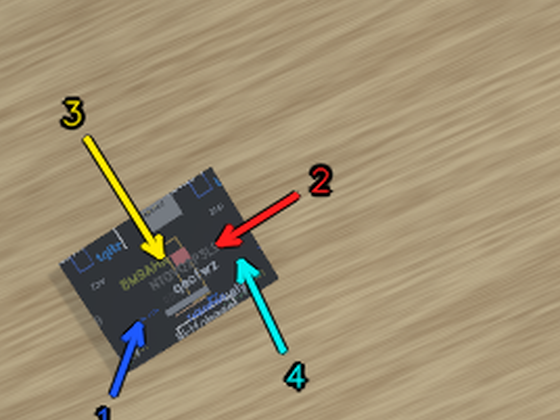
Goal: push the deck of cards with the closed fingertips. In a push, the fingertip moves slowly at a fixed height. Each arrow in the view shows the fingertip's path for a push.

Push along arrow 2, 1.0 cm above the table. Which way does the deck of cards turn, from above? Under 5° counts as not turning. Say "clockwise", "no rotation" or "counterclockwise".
no rotation
